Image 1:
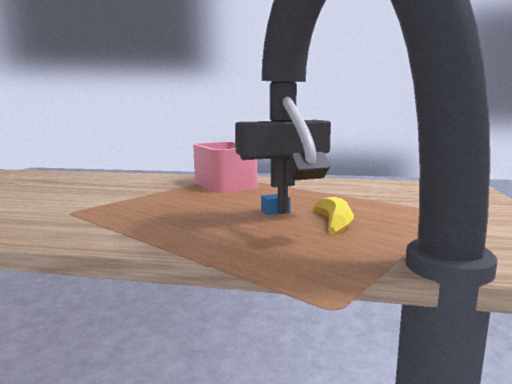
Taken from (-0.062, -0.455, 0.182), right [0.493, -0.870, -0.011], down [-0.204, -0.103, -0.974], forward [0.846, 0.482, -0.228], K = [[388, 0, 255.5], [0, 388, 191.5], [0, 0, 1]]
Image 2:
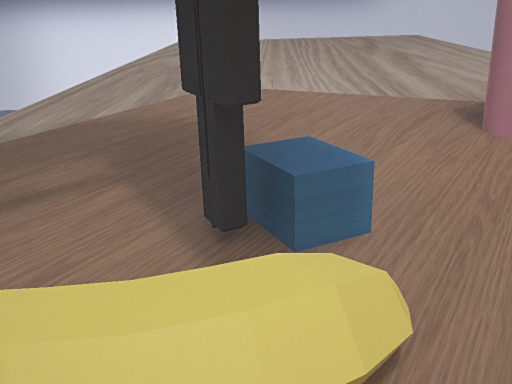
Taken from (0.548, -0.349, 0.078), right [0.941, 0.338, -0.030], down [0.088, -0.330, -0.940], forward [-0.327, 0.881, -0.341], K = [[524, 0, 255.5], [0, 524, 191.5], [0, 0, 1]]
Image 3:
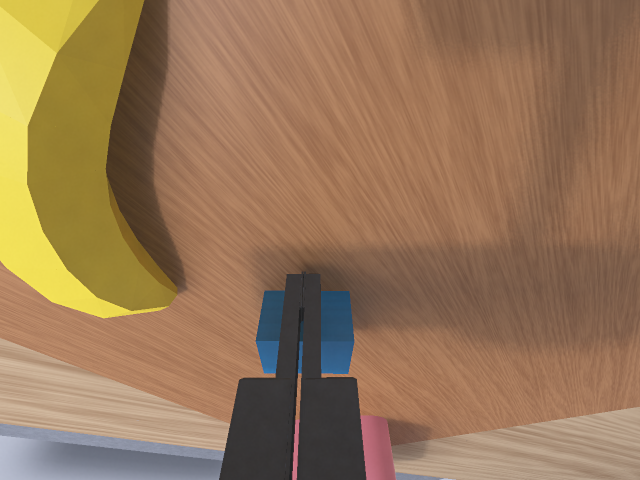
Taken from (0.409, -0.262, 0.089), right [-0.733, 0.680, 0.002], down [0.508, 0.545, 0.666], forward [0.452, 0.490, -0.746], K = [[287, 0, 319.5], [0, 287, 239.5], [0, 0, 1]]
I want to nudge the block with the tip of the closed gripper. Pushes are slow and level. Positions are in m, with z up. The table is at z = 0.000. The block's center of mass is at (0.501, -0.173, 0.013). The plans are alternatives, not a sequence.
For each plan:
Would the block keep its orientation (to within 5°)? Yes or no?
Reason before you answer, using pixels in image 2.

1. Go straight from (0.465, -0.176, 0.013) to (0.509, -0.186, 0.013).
Center of mass: (302, 188)
Path: (210, 185) to (316, 205)
Looking along the push, its line passes 0.011 m right of the center of mass.
Pushing on the right turns it counterclockwise.
Answer: No

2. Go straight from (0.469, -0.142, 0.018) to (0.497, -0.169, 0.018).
Center of mass: (302, 188)
Path: (250, 149) to (295, 173)
The line of the push goes through the center of mass.
That leaves almost no lever to turn it.
Answer: Yes
